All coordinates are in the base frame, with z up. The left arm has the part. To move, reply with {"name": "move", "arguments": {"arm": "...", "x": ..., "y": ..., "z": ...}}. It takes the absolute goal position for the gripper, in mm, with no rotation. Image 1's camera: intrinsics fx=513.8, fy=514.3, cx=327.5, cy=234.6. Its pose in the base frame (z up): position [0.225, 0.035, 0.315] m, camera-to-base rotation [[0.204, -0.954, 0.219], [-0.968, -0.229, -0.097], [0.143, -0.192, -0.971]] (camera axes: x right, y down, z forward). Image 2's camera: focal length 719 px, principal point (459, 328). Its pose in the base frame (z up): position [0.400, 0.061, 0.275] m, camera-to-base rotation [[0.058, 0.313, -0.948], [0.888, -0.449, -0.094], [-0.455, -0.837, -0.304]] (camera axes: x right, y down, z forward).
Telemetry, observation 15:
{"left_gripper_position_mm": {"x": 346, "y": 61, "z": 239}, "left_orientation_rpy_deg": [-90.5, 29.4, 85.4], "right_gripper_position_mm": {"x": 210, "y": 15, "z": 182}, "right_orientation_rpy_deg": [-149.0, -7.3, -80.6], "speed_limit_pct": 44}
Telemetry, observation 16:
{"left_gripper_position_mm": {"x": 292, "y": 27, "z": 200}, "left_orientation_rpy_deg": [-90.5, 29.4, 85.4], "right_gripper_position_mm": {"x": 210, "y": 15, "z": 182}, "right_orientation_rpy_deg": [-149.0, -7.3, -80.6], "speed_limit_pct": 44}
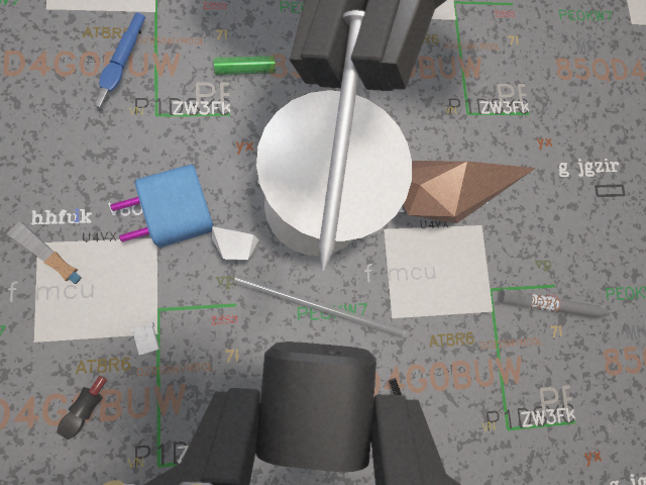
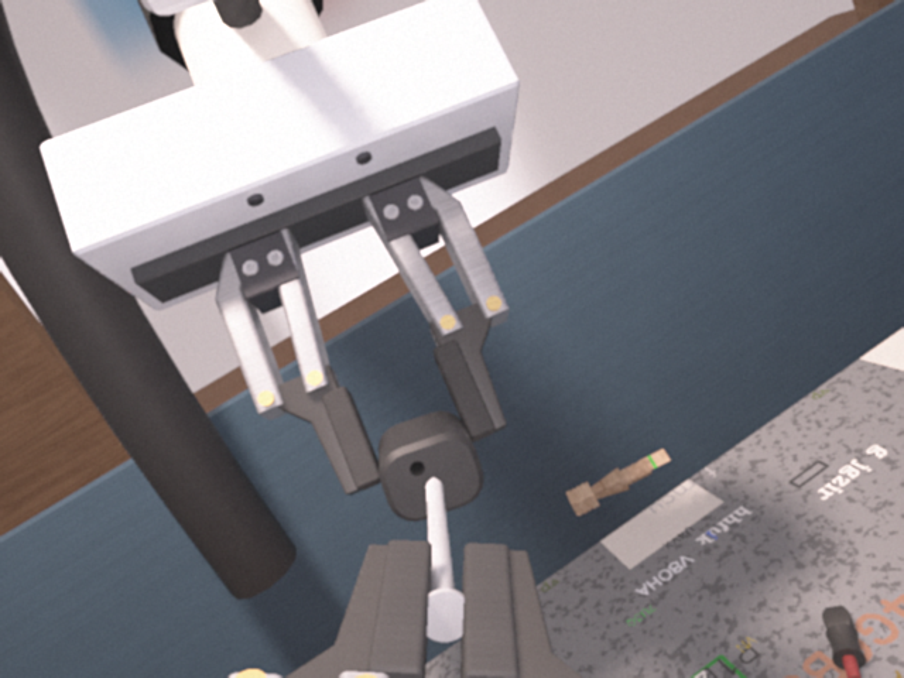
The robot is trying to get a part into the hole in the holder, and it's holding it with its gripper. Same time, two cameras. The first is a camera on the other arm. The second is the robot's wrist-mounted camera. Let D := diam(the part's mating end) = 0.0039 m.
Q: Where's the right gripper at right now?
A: {"x": 210, "y": 15, "z": 182}
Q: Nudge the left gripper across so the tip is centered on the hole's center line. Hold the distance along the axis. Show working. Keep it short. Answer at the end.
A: Now at {"x": 292, "y": 27, "z": 200}
Move by {"x": 1, "y": -4, "z": -2}
x: 292 + 1 = 293
y: 27 - 4 = 23
z: 200 - 2 = 198
Final answer: {"name": "move", "arguments": {"arm": "left", "x": 293, "y": 23, "z": 198}}
